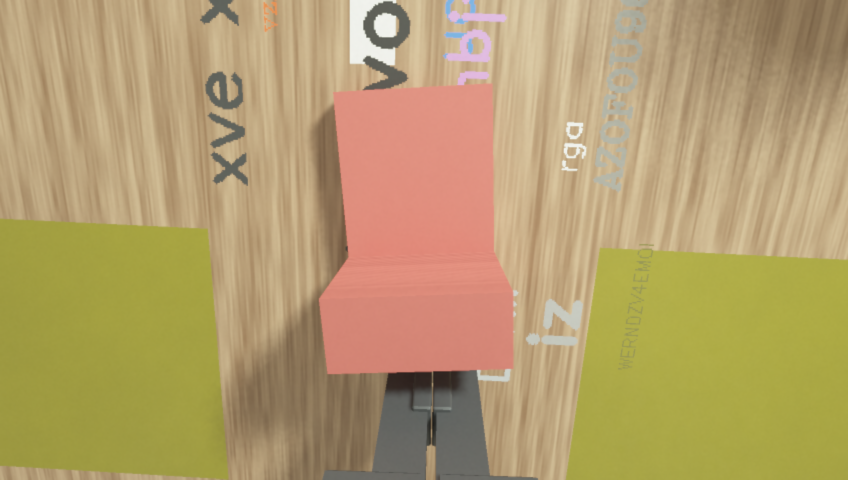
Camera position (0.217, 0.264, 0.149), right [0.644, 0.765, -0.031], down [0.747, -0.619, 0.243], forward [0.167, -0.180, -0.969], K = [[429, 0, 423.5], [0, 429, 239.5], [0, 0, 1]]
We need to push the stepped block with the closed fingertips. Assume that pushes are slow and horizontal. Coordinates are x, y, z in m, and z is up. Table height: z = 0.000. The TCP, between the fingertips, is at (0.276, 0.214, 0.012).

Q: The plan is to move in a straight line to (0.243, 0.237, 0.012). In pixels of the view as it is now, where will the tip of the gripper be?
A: (422, 248)

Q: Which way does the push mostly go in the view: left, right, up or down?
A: up

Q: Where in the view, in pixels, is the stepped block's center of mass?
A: (419, 255)

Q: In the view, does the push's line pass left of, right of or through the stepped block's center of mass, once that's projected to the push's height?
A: Through it

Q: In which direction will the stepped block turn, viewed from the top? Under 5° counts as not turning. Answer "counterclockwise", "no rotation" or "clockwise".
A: no rotation

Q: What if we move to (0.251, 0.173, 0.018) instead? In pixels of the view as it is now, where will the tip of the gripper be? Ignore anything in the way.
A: (296, 383)

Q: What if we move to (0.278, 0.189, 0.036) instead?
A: (375, 449)

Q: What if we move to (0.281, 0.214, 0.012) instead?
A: (442, 369)

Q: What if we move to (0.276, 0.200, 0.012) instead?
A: (403, 381)
